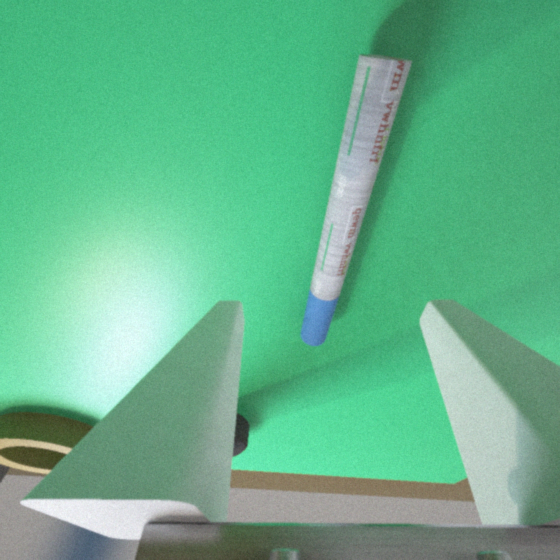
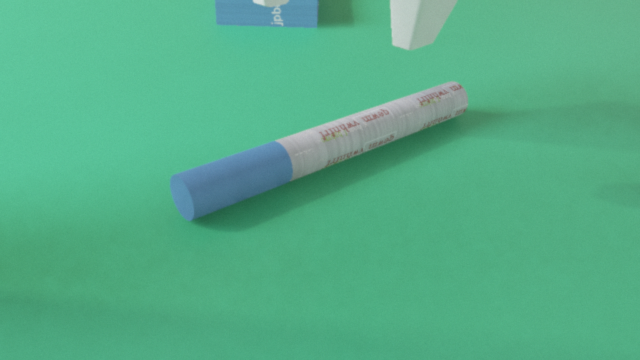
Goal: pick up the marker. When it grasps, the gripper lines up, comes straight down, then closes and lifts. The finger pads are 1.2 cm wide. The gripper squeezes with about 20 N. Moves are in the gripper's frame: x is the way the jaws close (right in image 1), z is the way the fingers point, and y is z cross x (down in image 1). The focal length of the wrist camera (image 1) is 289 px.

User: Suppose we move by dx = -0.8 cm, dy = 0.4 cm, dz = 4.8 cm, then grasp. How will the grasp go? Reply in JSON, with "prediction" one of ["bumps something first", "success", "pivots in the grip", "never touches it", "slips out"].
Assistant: {"prediction": "success"}

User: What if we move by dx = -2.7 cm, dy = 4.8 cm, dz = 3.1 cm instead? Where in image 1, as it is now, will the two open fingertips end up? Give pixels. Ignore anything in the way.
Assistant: (208, 327) and (324, 327)

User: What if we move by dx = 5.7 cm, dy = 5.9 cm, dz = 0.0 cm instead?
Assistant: (372, 392) and (503, 392)

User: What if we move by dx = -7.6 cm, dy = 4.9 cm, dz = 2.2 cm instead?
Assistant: (112, 342) and (232, 342)

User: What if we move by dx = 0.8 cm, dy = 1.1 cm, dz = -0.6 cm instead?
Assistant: (265, 343) and (441, 343)
